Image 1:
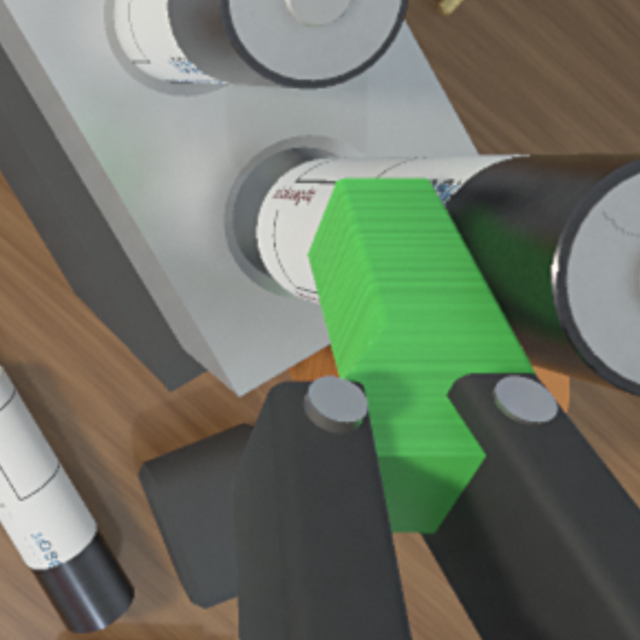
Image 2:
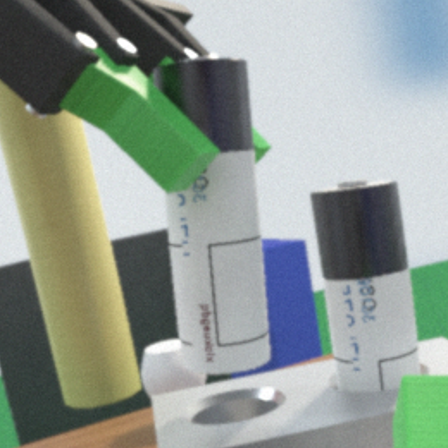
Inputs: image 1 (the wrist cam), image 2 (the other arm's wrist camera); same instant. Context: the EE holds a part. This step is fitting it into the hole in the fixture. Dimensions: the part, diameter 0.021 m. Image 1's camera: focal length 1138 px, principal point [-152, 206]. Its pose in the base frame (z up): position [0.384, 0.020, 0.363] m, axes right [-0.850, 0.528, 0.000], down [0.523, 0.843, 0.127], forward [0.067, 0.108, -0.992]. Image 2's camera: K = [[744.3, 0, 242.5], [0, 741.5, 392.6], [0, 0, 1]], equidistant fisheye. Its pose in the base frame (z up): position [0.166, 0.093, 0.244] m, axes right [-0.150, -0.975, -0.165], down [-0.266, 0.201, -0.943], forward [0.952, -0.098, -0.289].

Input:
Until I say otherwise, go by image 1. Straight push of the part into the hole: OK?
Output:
No. Swing the part's rear end 5.0 deg down in the image, pivoting on its leading end. Shift the part 1 mm up in the image and 1 mm away from the camera. Then guide it straight in.
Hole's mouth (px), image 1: [306, 217]
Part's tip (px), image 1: [328, 230]
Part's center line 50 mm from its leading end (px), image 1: [536, 258]
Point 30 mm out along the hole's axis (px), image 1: [400, 249]
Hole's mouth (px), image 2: [233, 405]
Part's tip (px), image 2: [226, 361]
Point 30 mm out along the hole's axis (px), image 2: [211, 283]
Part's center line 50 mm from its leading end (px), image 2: [207, 150]
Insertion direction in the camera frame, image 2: [0.17, 0.94, 0.29]
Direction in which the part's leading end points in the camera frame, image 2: [0.08, 0.94, 0.32]
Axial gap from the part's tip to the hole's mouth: 11 mm
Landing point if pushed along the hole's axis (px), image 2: [233, 403]
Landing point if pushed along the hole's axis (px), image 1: [299, 220]
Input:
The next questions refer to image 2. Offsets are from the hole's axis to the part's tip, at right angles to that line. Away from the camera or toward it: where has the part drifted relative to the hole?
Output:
Away from it
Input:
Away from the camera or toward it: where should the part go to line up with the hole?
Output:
Toward it
